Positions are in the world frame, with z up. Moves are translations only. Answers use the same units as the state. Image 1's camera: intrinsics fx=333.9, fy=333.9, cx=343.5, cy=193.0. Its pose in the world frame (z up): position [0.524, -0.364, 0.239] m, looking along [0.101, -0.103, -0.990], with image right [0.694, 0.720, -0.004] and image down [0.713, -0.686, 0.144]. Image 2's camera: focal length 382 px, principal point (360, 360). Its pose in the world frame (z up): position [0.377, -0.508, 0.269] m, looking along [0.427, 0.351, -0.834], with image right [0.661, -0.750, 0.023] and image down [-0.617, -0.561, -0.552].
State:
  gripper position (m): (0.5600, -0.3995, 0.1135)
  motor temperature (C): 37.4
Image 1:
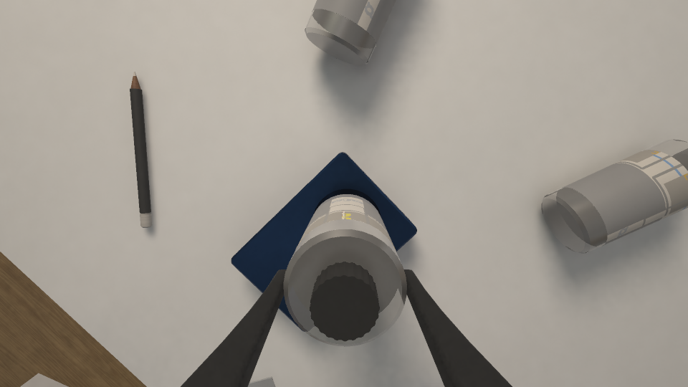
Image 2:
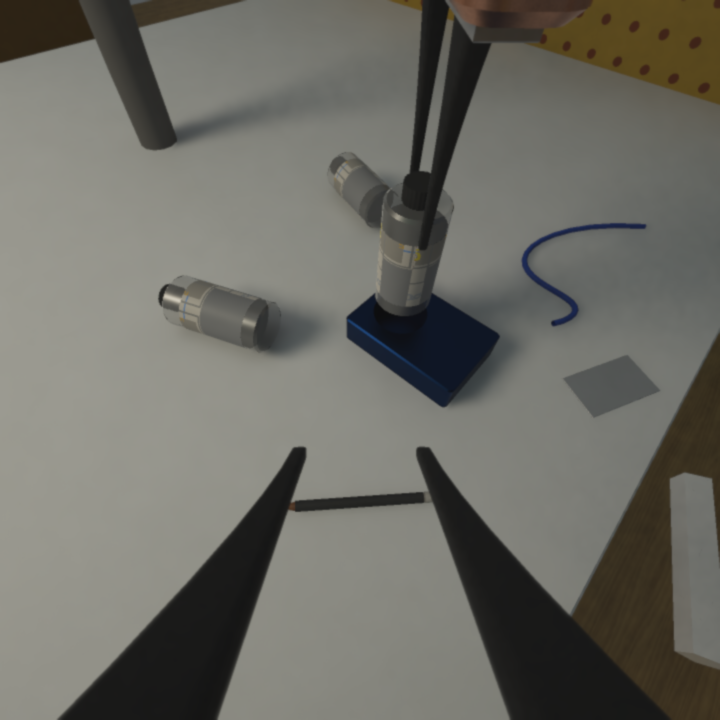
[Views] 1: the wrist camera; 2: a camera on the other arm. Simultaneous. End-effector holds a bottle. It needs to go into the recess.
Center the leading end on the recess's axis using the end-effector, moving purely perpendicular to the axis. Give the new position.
(0.5607, -0.3998, 0.1135)
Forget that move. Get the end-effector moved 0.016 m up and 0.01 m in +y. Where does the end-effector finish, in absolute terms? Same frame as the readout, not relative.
(0.5600, -0.3895, 0.1295)
